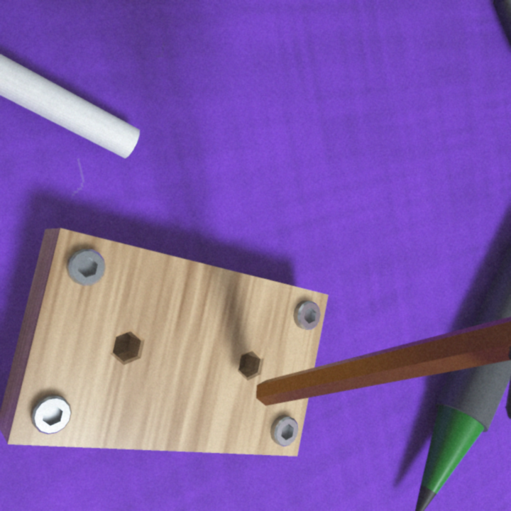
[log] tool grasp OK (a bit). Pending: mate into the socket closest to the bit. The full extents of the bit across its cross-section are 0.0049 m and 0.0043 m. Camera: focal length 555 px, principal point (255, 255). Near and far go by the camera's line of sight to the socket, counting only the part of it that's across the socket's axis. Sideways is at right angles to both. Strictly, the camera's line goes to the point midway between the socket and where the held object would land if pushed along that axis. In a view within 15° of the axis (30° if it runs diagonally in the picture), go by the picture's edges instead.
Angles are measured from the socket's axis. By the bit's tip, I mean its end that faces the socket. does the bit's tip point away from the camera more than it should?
yes
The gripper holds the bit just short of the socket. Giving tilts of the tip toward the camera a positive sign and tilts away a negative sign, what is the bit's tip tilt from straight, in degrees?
-9°
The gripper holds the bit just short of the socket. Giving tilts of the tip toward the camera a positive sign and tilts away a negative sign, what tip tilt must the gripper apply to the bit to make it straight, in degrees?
+9°
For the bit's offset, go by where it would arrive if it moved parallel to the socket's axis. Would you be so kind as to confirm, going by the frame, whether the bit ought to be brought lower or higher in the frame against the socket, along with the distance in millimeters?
Higher, 4.2 mm
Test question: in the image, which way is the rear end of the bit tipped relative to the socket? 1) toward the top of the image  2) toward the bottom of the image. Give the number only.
1
